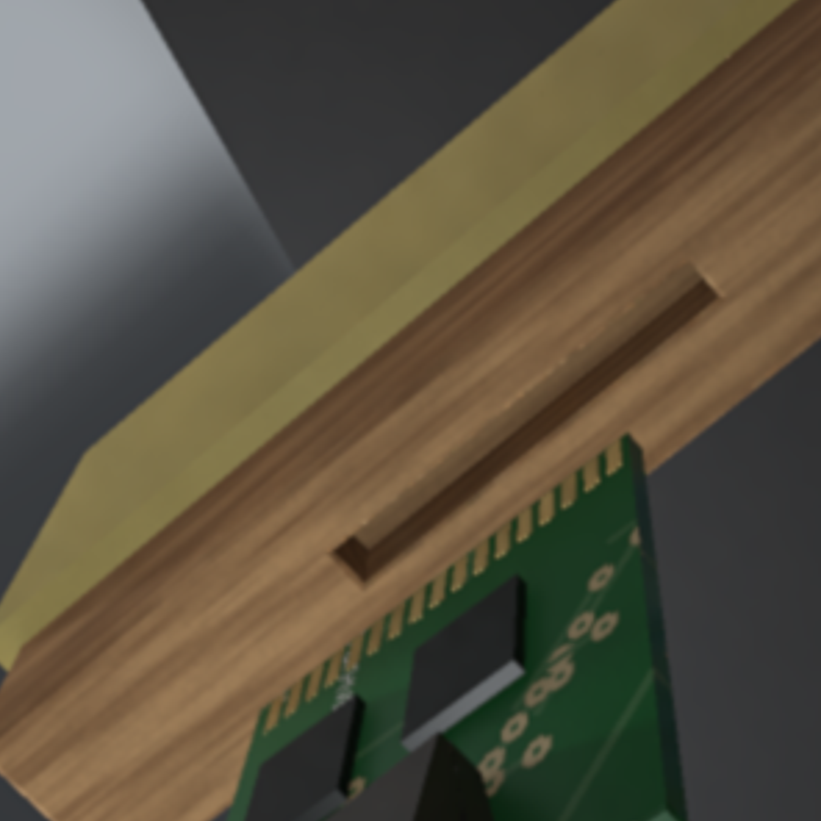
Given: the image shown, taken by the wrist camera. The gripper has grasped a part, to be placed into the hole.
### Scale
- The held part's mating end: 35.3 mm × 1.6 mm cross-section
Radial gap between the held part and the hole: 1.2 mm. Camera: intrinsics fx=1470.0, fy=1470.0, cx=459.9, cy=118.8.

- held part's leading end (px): [444, 581]
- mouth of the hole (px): [522, 427]
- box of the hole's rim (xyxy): [331, 262, 721, 585]
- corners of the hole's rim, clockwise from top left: [331, 552], [689, 262], [721, 298], [364, 585]
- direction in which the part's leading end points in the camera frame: [0.06, -0.25, 0.97]
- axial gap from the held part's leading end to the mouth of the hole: 13.7 mm
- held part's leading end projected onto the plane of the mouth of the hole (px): [445, 494]

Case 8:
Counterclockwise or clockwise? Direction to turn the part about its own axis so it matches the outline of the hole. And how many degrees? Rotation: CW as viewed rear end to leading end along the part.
0.4° clockwise

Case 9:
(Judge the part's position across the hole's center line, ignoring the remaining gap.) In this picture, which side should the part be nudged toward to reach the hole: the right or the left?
It should be nudged toward the right.

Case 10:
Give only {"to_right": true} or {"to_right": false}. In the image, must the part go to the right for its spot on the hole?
{"to_right": true}

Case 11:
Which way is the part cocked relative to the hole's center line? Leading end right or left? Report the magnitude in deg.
4.0° right

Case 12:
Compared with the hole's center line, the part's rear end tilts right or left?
left

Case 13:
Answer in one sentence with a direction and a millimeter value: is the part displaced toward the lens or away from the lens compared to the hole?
It is displaced 5.4 mm away from the lens.

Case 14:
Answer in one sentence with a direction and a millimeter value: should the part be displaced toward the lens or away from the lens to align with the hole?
It should be displaced 5.4 mm toward the lens.

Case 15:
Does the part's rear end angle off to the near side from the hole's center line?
no
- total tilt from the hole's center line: 4.6°
